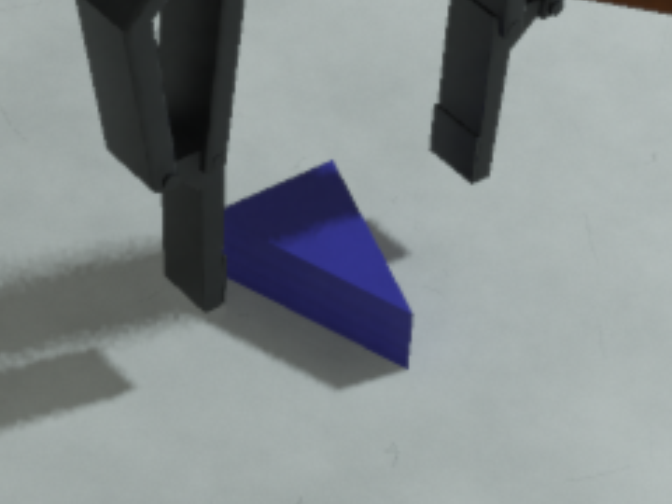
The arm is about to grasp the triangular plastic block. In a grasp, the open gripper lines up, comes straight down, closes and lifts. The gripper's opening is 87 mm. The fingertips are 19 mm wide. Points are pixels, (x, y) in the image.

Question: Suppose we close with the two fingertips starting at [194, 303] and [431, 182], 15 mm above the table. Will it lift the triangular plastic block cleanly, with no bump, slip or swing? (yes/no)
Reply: yes
